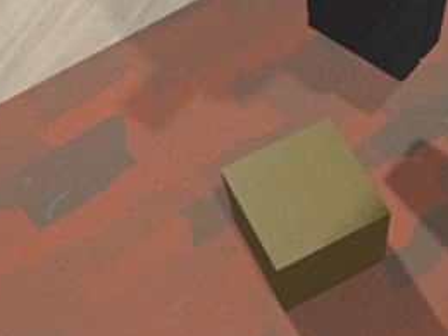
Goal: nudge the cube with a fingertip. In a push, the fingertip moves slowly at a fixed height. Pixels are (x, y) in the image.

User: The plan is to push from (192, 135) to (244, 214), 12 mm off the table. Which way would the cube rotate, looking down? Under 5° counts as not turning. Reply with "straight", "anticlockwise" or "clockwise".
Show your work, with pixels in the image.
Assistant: In the image, it goes mostly down.
The center of mass is at (306, 217).
The push's line passes left of the center of mass.
Pushing down, left of the center of mass, turns it counterclockwise.
Answer: anticlockwise
